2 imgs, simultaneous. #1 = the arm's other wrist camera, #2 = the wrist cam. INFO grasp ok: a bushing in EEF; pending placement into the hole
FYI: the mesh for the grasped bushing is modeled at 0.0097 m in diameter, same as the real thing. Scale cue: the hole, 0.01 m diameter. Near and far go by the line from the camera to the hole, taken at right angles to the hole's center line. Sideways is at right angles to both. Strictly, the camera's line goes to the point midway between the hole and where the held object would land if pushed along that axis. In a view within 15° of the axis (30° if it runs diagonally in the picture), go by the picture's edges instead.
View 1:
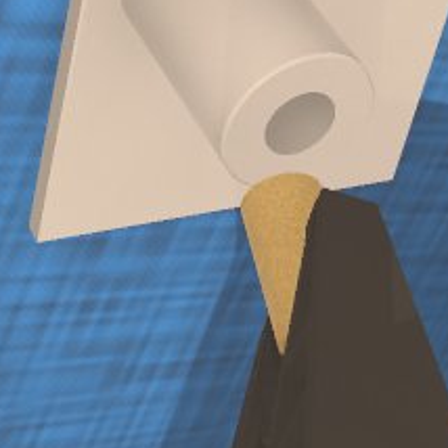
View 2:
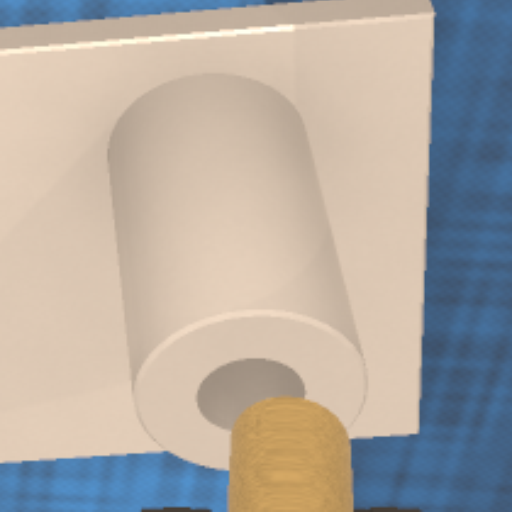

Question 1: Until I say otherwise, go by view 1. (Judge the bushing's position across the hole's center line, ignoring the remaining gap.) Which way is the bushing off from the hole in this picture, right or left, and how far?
Left, 7.1 mm
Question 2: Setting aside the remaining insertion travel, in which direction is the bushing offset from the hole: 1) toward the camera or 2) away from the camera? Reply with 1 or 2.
1
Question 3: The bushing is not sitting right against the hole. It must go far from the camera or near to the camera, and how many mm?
Far from the camera, by 7.5 mm.
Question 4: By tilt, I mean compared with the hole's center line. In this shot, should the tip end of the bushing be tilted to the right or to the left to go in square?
It should be tilted to the left.
